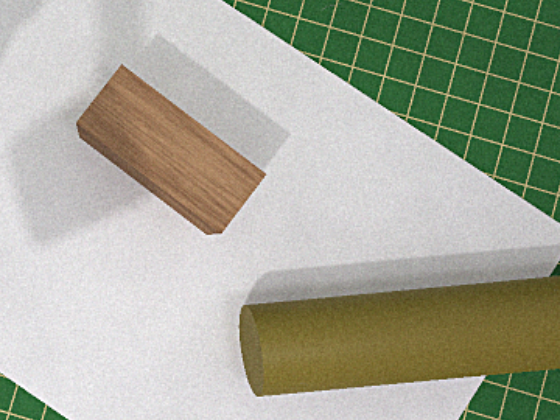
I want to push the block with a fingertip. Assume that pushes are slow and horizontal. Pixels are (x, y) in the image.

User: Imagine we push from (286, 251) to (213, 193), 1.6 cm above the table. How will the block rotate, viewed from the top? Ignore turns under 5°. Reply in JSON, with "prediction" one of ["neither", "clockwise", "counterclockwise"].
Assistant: {"prediction": "neither"}
